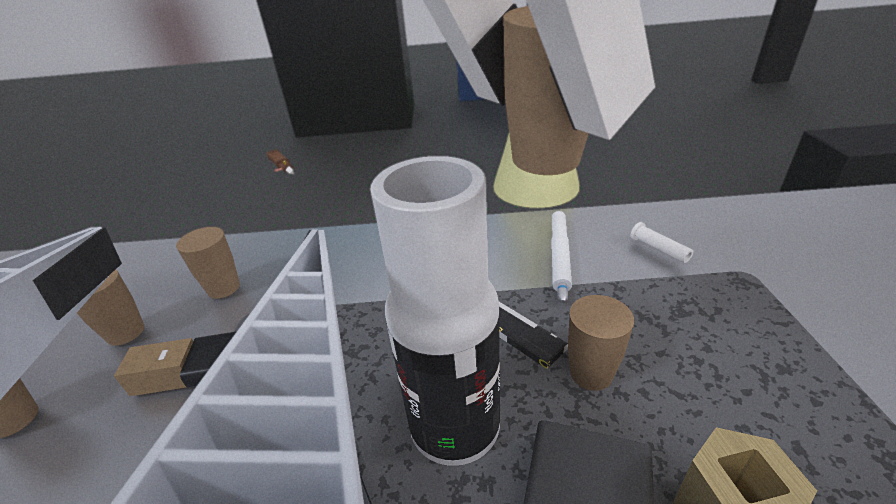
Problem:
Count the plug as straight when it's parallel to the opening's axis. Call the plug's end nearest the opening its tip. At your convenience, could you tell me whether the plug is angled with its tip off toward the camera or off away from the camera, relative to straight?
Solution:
Away
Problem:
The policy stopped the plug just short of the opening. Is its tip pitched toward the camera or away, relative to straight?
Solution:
Its tip is pitched away from the camera.
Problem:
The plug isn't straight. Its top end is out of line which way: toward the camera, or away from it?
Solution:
toward
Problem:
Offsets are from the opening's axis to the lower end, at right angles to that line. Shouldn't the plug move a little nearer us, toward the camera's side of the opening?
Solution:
Yes
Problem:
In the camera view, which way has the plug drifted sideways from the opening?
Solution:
To the right
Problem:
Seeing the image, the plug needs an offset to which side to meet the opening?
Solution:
The left
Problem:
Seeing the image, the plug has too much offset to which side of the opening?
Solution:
The right
